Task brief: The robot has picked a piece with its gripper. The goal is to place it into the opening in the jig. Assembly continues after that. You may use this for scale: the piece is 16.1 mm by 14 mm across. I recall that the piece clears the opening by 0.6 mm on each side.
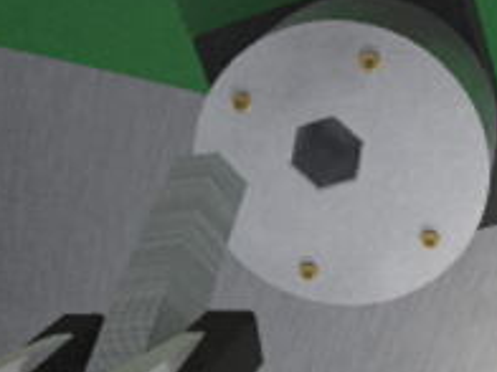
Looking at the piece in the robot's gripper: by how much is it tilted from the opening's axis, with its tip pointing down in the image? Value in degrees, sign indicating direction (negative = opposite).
-10
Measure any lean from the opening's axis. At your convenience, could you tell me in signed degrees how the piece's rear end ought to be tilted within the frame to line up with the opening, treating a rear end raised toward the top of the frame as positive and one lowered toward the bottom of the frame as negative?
+10°
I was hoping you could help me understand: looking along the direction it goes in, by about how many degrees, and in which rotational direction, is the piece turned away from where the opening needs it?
13° clockwise
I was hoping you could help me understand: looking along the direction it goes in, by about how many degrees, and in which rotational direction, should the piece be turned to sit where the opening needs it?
13° counterclockwise
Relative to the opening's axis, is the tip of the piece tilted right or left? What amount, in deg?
Left, 5 degrees
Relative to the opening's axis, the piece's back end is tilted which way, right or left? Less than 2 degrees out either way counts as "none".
Right
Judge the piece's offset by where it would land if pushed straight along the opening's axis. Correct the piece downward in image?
Yes
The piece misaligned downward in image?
No
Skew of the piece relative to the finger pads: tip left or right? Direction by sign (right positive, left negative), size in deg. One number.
-8
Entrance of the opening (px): (325, 153)
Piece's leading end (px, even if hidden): (206, 186)
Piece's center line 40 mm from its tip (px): (152, 332)
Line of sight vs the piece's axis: 35 degrees
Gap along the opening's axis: 41.7 mm
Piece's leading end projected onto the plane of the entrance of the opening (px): (268, 115)
